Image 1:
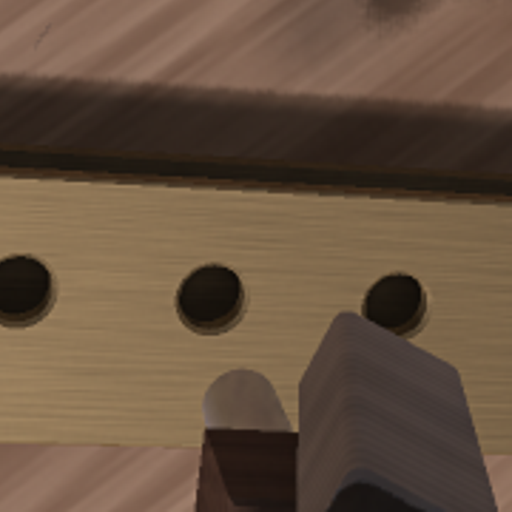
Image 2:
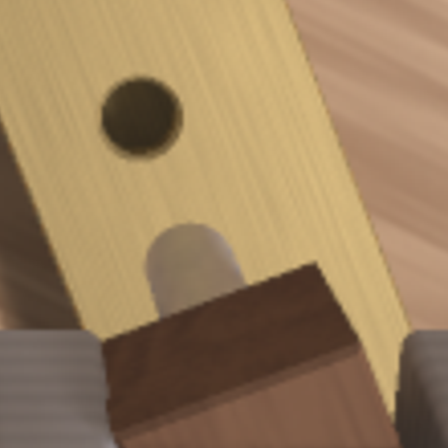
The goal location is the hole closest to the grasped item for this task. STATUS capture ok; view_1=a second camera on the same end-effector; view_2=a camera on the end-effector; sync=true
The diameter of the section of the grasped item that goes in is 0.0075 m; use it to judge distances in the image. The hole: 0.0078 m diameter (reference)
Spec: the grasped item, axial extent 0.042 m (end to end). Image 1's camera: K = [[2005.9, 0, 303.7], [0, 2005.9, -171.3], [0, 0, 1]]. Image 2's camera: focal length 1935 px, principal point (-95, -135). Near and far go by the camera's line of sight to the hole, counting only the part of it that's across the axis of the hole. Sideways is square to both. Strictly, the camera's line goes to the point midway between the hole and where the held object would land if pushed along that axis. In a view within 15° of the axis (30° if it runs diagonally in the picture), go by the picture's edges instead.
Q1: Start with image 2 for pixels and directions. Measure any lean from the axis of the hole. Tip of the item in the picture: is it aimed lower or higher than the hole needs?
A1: higher

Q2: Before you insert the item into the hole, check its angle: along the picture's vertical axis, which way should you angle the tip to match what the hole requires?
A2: Down

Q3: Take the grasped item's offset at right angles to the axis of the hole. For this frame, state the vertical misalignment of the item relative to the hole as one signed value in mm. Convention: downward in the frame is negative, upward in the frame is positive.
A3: -4.8 mm

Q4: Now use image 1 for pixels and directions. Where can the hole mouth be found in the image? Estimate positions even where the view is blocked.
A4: (213, 299)

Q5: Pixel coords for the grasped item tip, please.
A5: (240, 405)

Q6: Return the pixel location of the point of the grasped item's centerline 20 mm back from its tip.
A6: (273, 489)

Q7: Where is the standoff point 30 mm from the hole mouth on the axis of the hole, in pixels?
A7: (270, 403)

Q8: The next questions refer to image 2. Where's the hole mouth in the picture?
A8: (139, 118)

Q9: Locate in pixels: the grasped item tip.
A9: (189, 265)

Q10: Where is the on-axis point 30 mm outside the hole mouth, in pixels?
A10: (181, 194)

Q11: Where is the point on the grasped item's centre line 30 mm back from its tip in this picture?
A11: (250, 422)

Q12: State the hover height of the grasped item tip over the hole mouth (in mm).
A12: 35.1 mm

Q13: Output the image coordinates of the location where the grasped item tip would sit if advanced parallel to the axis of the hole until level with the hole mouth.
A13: (139, 165)

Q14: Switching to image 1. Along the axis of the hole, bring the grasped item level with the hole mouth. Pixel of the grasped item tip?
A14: (177, 282)
